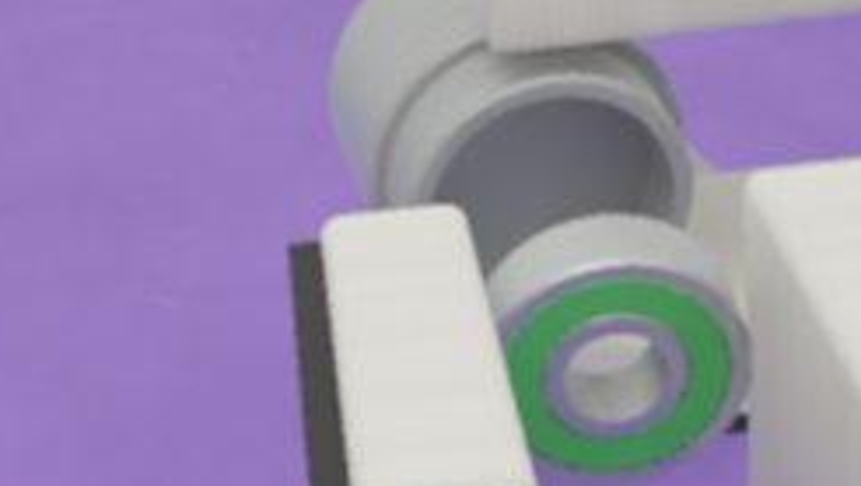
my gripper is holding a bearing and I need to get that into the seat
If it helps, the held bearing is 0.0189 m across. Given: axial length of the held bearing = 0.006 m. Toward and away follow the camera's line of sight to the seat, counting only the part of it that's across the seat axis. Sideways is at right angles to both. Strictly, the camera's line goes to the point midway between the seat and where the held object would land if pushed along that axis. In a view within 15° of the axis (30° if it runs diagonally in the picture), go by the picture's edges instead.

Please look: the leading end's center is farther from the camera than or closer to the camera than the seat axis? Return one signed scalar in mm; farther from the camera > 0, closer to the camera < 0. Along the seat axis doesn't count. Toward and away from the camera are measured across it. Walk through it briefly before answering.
Leading end at [602, 331], seat at [551, 211]
Gap along the axis ≈ 19.7 mm
Pushed straight in, it lands at [530, 199]
Its miss has a component of 21.1 px closer to the camera
Scale that way ≈ 10.82 px/mm
Offset = 21.1 / 10.82 = 2.0 mm
Final answer: -2.0
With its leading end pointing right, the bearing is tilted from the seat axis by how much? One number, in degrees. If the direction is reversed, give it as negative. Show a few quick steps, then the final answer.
Leading end at [602, 331]
10 mm back along its center line: [625, 411]
If it were straight, that would be at [644, 408]
The difference has a component of 18.0 px left
At about 15.0 px/mm, that's 18.0 / 15.0 = 1.2 mm
Its rear end leans asin(1.2 / 10) = 7° that way, so its leading end points right
Final answer: 7
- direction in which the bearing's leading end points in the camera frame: [-0.04, -0.57, 0.82]
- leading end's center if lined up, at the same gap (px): [625, 344]
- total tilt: 8°
